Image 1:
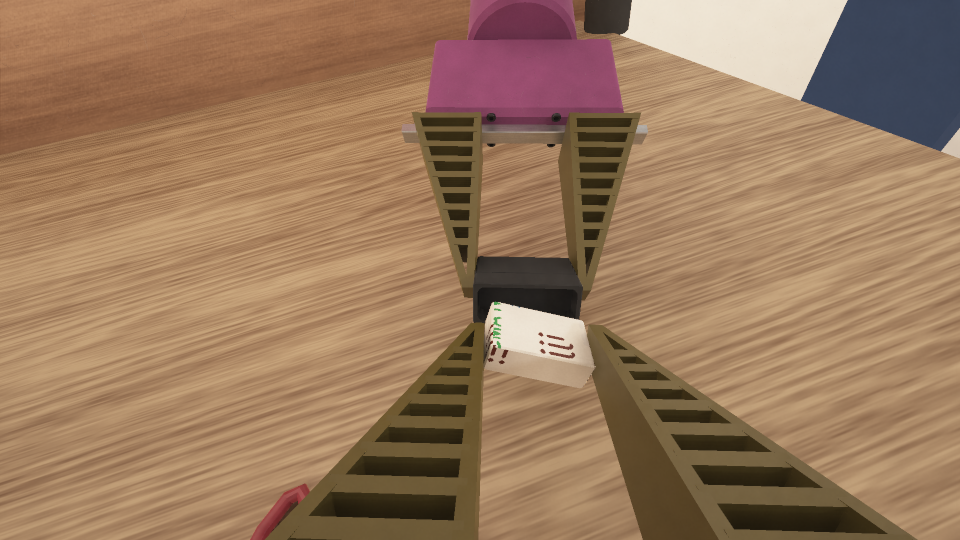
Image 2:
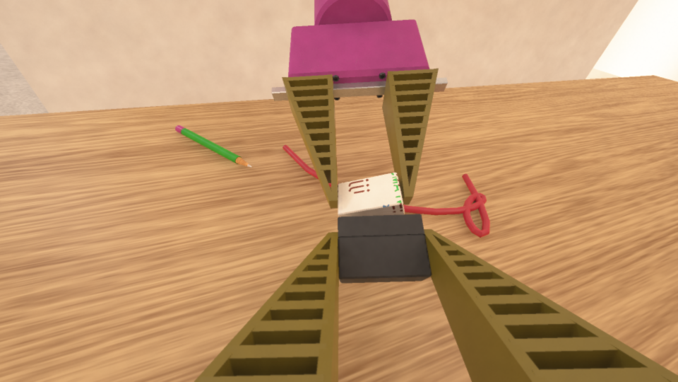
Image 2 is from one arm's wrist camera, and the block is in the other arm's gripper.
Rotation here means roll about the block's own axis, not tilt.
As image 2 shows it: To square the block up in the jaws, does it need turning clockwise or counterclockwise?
Clockwise
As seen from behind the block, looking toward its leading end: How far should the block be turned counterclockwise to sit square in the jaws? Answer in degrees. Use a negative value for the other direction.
14.0
